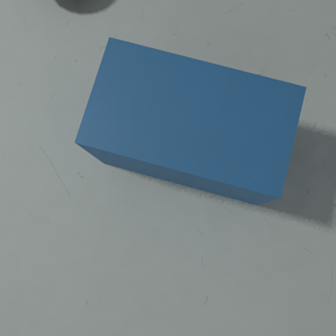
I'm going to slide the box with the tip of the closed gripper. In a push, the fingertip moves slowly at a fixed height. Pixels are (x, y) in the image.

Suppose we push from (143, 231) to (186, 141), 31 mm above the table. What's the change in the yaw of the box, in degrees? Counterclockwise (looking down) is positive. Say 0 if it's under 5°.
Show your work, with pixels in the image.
In the image, it goes mostly up.
The center of mass is at (191, 130).
The push's line passes through the center of mass.
Pushing up, through the center of mass, slides it with almost no turn.
Answer: 0
